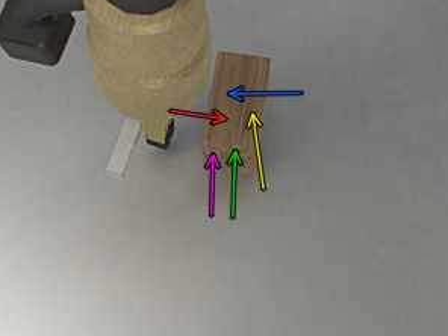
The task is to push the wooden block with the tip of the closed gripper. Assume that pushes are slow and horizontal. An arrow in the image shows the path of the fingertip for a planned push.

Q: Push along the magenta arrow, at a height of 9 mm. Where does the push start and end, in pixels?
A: From [211, 215] to [212, 155]

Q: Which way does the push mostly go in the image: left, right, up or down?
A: up

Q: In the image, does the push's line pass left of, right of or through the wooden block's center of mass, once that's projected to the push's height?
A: Left of it

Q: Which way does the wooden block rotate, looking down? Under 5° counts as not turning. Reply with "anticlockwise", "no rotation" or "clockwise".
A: clockwise
